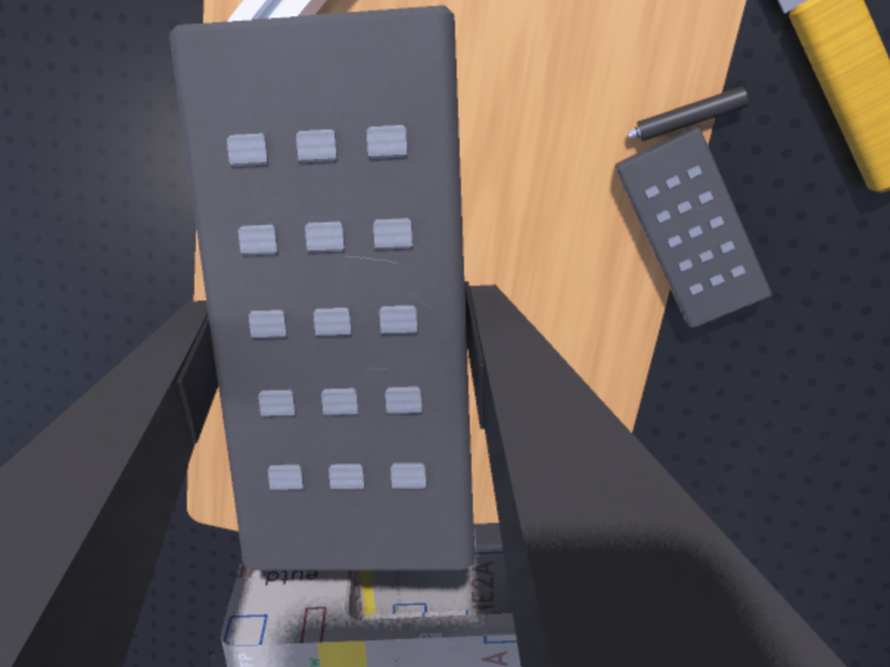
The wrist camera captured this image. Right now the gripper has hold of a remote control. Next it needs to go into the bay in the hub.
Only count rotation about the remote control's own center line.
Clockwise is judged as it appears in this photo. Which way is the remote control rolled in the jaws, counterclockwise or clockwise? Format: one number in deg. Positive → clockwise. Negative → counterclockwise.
4

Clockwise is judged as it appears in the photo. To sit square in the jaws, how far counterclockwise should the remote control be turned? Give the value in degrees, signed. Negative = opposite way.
4

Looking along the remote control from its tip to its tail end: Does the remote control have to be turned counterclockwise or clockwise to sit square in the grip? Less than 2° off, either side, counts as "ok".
clockwise

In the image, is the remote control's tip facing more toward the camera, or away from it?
away
